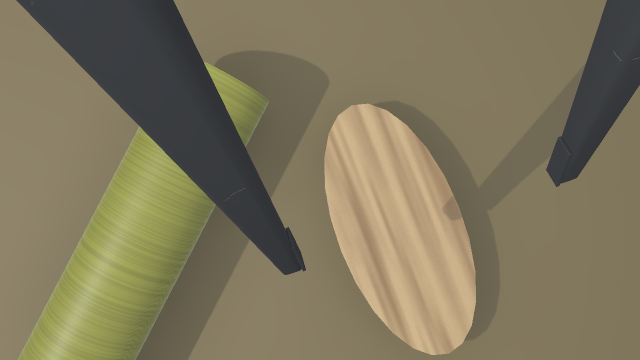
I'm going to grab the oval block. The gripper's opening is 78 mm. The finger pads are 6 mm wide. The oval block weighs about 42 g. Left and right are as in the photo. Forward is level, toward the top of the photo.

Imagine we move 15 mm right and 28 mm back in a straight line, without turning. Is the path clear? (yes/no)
yes
